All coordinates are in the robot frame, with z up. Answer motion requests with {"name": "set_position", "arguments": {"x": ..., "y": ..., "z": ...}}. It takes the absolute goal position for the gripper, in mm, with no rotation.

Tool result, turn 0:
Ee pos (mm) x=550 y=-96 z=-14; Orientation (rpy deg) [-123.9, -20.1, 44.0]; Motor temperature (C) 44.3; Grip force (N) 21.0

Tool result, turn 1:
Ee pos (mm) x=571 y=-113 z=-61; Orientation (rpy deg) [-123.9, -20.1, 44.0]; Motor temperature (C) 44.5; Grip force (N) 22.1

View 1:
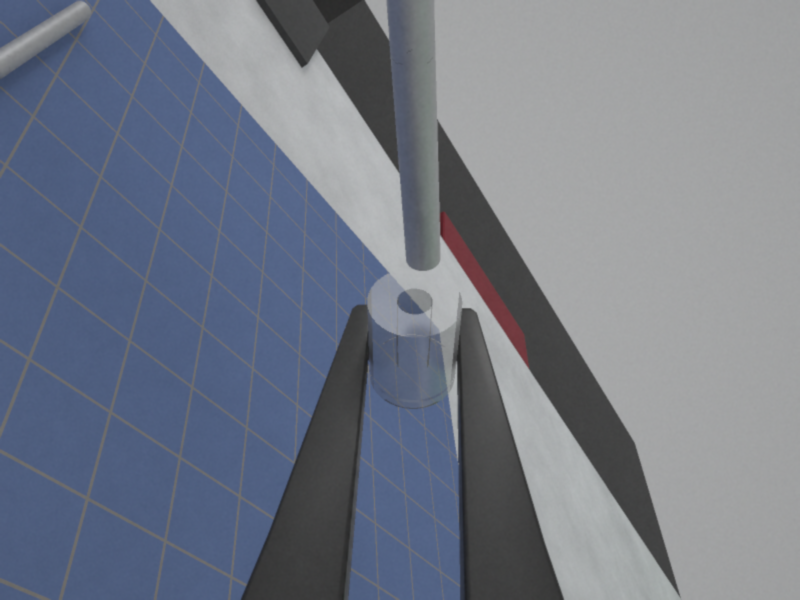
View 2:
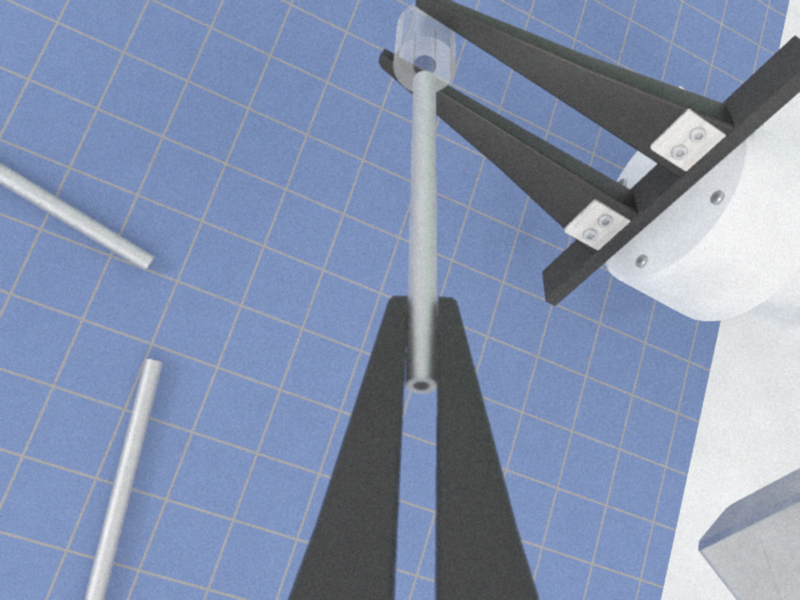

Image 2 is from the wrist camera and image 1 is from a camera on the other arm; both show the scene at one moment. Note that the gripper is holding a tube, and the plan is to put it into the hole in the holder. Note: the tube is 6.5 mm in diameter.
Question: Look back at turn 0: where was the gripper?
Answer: x=550 y=-96 z=-14

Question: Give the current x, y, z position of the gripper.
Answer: x=571 y=-113 z=-61

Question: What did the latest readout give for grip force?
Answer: 22.1 N

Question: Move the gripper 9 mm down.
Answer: {"name": "set_position", "arguments": {"x": 571, "y": -113, "z": -70}}
